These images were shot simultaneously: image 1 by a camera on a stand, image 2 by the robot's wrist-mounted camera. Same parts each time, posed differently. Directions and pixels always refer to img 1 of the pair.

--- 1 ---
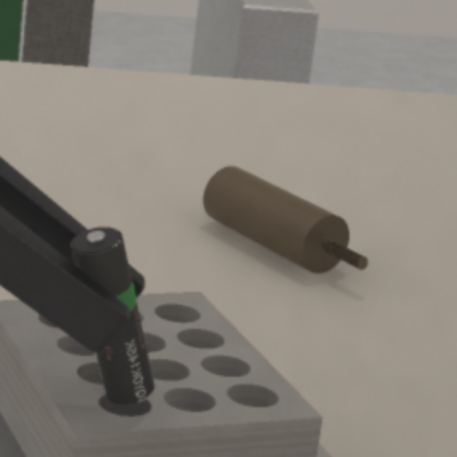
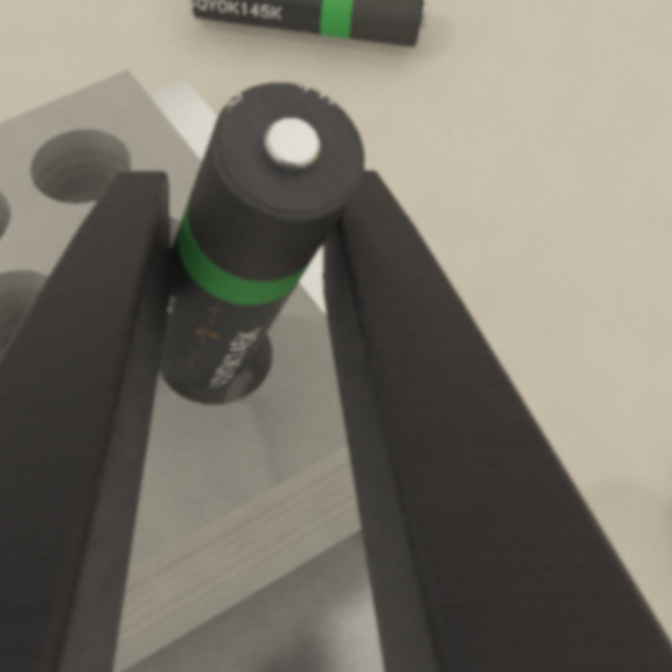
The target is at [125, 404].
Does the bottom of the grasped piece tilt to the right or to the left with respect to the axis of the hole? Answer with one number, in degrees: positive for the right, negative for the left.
16
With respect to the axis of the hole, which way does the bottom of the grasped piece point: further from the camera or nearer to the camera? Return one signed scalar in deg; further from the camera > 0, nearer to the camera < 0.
10
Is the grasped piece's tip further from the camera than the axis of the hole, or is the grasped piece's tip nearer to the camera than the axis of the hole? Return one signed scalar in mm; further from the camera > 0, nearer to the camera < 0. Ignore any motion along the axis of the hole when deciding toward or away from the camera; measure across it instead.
1.7
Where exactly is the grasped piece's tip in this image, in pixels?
[130, 390]
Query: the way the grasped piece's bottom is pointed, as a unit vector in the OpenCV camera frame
[0.20, 0.87, 0.45]

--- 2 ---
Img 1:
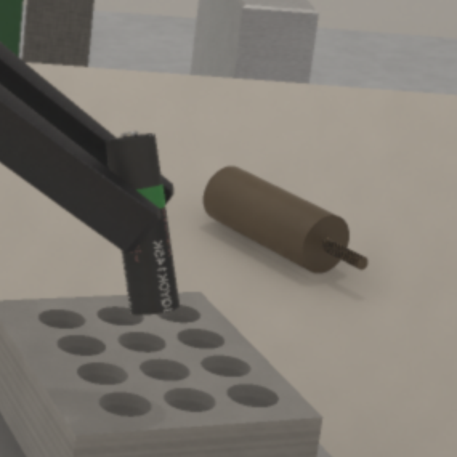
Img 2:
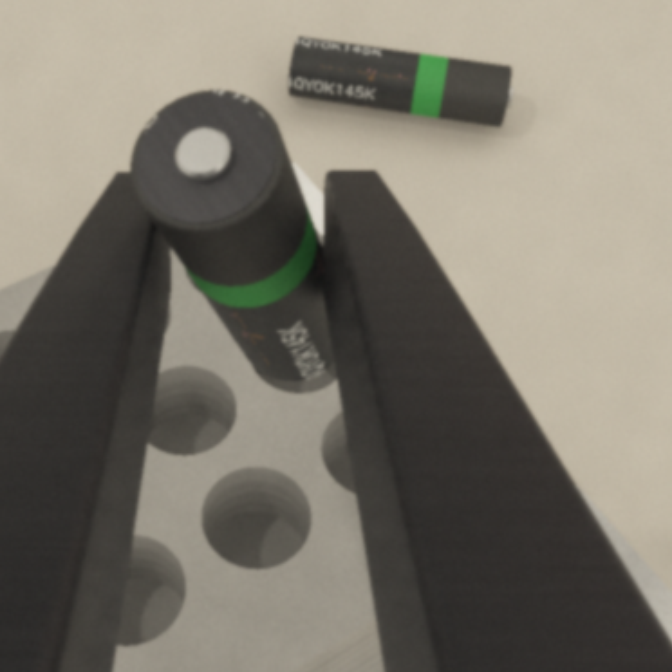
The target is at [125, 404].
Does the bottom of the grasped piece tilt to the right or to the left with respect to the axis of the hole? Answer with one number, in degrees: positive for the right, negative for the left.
15
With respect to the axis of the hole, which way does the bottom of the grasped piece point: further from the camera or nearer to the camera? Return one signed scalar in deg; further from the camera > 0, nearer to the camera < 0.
-14
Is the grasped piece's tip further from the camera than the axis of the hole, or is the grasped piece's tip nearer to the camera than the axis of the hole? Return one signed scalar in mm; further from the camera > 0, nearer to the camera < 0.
11.4
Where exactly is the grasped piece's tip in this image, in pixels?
[155, 310]
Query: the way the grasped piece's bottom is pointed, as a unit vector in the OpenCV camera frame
[0.15, 0.99, 0.07]
